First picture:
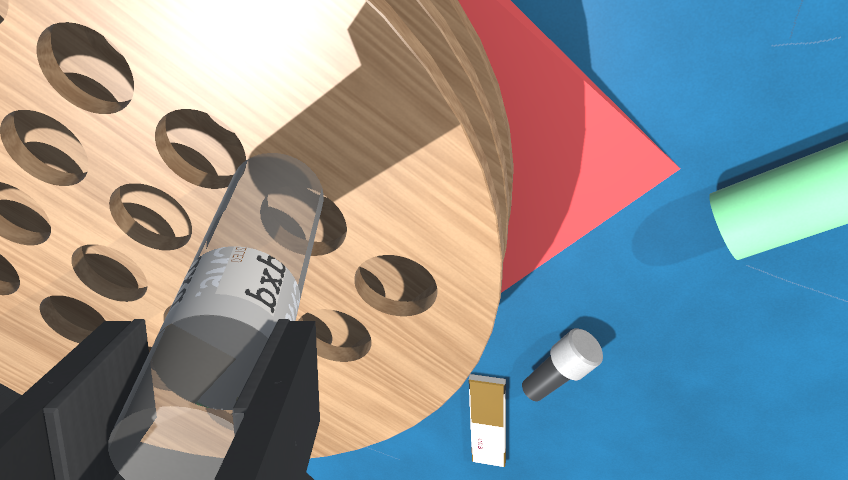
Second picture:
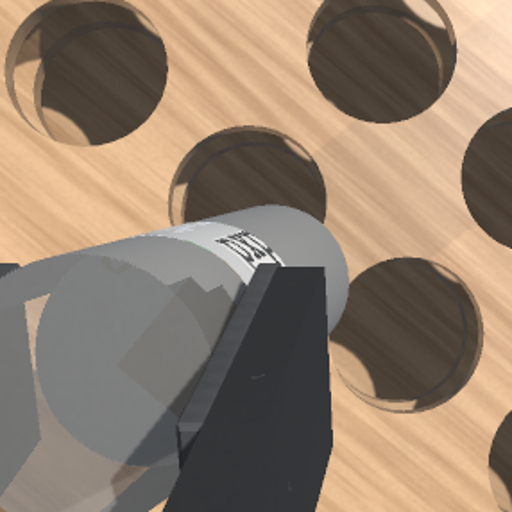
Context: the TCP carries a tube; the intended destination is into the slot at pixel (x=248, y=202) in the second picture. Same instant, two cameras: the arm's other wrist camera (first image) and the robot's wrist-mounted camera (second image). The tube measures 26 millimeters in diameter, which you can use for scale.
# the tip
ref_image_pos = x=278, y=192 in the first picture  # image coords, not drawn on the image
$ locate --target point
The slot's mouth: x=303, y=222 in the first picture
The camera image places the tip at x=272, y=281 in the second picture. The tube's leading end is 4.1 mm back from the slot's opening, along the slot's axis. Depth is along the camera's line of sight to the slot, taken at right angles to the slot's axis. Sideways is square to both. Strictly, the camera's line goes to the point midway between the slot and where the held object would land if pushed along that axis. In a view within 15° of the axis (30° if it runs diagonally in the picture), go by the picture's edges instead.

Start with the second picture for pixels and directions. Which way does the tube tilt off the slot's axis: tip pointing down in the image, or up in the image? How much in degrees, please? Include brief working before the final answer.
Tip at x=272, y=281
50 mm back along its center line: x=196, y=325
If it were straight, that would be at x=262, y=277
The difference has a component of 48.2 px down in the image
At about 7.84 px/mm, that's 48.2 / 7.84 = 6.1 mm
Its back end leans asin(6.1 / 50) = 7° that way, so its tip points up in the image
So: up, 7°

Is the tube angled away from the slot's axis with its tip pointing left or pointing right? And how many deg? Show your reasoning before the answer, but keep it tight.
Tip at x=272, y=281
50 mm back along its center line: x=196, y=325
If it were straight, that would be at x=262, y=277
The difference has a component of 65.0 px left
At about 7.94 px/mm, that's 65.0 / 7.94 = 8.2 mm
Its back end leans asin(8.2 / 50) = 9° that way, so its tip points right
So: right, 9°

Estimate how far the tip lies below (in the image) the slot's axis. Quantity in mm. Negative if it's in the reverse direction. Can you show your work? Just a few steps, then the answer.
Tip at x=272, y=281, slot at x=248, y=202
Gap along the axis ≈ 4.1 mm
Pushed straight in, it lands at x=273, y=282
Its miss has a component of 79.5 px down in the image
Scale that way ≈ 5.84 px/mm
Offset = 79.5 / 5.84 = 13.6 mm
So: 13.6

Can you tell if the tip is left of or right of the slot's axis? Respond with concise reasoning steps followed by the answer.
Tip at x=272, y=281, slot at x=248, y=202
Gap along the axis ≈ 4.1 mm
Pushed straight in, it lands at x=273, y=282
Its miss has a component of 27.3 px right
Scale that way ≈ 5.93 px/mm
Offset = 27.3 / 5.93 = 4.6 mm
So: right

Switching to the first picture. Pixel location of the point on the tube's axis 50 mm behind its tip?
x=239, y=302

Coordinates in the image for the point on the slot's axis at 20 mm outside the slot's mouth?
x=282, y=266

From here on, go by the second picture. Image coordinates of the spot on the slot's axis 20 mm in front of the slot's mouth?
x=242, y=193

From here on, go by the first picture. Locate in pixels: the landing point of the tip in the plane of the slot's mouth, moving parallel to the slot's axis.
x=282, y=184
